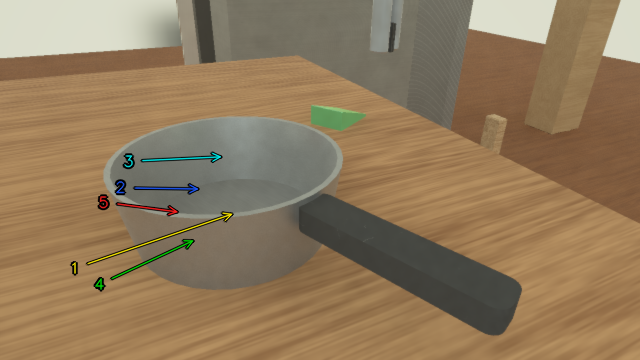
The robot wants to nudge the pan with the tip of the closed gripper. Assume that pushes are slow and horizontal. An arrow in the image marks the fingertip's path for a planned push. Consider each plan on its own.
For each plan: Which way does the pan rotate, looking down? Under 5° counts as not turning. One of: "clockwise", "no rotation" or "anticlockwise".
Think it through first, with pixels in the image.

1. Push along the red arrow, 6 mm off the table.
Center of mass: (240, 204)
Path: (117, 203) to (176, 211)
Looking along the push, its line passes 1 mm left of the center of mass.
That leaves almost no lever to turn it.
Answer: no rotation

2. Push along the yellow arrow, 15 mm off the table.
Center of mass: (240, 204)
Path: (87, 263) to (231, 214)
Looking along the push, its line passes 1 mm right of the center of mass.
That leaves almost no lever to turn it.
Answer: no rotation

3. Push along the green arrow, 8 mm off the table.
Center of mass: (240, 204)
Path: (111, 278) to (192, 241)
Looking along the push, its line passes 1 mm left of the center of mass.
That leaves almost no lever to turn it.
Answer: no rotation
